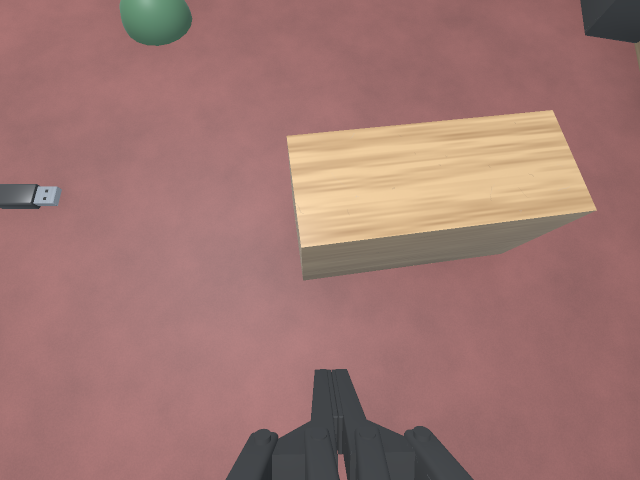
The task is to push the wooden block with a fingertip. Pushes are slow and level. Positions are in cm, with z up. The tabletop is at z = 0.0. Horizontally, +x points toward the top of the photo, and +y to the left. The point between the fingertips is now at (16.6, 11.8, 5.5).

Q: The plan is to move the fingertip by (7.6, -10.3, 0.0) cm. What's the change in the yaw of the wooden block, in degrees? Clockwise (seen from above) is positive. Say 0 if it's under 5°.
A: -9

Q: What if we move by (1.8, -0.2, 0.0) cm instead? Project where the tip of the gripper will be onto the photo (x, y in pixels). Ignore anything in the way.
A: (335, 337)

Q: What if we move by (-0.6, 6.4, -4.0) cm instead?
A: (200, 387)

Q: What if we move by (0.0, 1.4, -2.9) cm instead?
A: (298, 376)

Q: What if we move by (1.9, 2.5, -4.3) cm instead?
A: (278, 336)

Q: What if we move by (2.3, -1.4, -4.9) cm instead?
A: (348, 330)

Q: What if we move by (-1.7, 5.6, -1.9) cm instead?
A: (201, 420)

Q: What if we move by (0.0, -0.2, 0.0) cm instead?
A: (335, 384)

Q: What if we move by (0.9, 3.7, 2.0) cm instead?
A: (229, 364)
